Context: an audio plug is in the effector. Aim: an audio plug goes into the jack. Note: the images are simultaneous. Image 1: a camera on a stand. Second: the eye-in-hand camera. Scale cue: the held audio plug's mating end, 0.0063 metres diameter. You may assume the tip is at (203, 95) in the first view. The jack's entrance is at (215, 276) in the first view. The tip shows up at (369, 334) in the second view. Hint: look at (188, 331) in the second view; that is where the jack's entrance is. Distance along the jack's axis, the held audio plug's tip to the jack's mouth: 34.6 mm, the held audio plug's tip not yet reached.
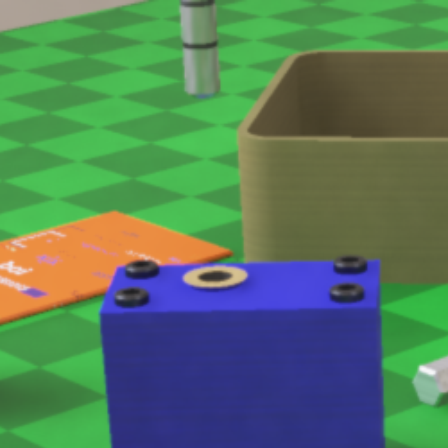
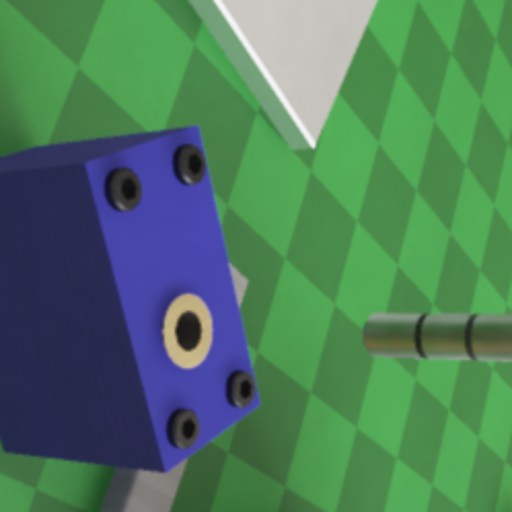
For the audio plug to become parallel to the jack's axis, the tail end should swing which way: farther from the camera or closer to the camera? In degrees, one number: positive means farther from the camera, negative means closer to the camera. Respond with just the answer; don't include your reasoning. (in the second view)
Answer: 0
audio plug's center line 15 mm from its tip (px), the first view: (198, 11)
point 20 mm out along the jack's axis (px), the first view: (208, 173)
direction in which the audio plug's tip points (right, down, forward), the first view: [0.03, 0.88, 0.47]
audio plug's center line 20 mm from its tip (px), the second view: (498, 337)
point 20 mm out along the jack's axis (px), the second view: (287, 333)
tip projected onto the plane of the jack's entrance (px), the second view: (188, 331)
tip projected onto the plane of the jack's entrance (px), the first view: (215, 276)
